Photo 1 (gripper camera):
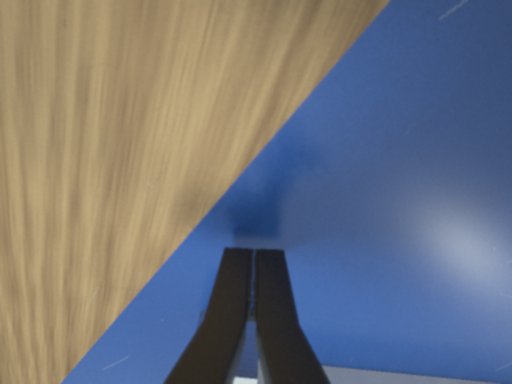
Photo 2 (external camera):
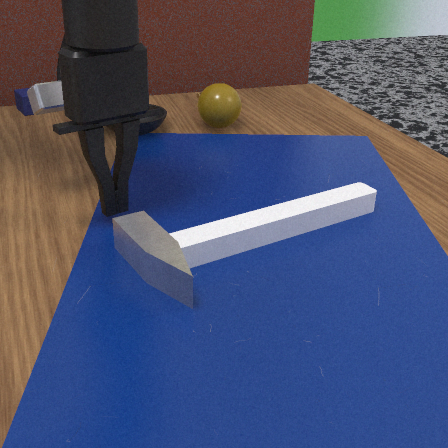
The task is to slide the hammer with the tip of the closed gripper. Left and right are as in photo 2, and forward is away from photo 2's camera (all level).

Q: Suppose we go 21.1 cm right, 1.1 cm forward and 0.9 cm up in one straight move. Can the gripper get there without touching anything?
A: No.
